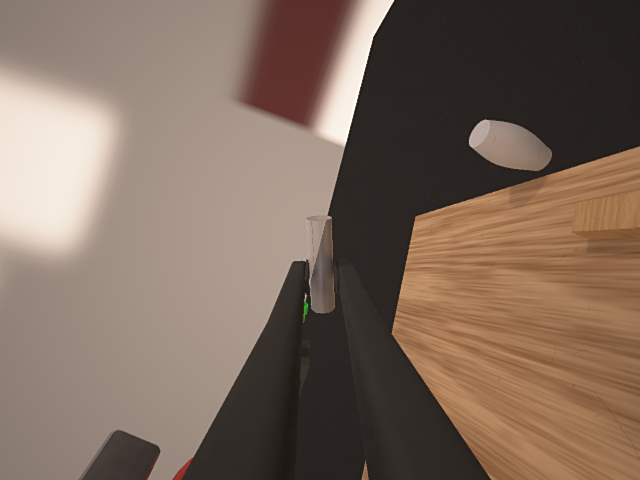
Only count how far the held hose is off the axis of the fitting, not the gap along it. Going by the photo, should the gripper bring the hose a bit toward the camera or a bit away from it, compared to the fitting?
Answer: A bit away from the camera, 3 mm.
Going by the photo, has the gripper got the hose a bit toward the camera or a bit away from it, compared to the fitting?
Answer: A bit toward the camera, 3 mm.
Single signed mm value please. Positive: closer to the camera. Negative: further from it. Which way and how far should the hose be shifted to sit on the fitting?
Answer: -3
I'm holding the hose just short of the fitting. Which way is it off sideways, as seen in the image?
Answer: Right.
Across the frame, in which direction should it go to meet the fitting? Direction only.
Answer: left
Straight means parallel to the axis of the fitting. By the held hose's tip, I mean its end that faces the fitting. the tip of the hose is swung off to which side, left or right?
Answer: right
